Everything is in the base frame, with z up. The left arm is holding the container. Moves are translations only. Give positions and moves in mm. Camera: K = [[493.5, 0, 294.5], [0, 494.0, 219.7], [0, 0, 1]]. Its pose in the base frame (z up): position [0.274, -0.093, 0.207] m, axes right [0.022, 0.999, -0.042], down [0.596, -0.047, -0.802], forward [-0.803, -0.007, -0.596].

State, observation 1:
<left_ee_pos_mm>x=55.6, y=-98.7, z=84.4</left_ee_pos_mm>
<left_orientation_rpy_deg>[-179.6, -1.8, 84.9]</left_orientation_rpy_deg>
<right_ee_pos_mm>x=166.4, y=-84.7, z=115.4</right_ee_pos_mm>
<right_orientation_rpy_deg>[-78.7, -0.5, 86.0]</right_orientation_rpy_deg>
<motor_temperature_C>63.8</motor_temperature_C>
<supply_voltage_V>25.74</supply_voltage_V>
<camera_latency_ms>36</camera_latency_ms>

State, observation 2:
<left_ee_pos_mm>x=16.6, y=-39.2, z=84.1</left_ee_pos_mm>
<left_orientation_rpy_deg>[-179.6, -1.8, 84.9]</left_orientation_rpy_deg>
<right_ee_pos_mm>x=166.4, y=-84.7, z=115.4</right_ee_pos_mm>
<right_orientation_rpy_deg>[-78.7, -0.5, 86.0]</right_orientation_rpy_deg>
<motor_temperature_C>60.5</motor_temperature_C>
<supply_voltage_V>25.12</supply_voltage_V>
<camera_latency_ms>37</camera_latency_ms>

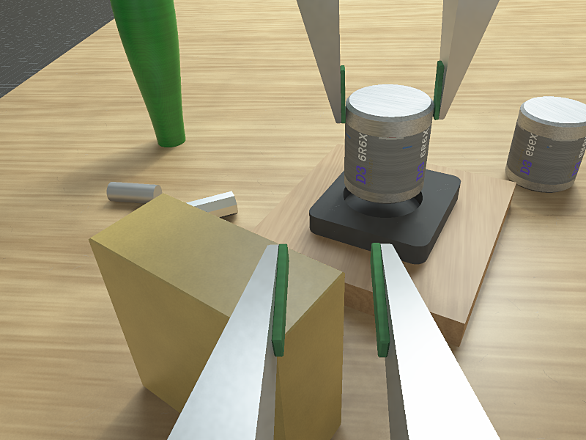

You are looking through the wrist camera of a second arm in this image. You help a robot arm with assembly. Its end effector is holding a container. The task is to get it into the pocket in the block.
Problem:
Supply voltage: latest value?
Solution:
25.12 V

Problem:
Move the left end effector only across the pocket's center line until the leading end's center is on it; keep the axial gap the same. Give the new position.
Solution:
x=16.9, y=-39.2, z=84.1

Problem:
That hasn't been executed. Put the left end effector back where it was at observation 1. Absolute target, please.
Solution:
x=55.6, y=-98.7, z=84.4
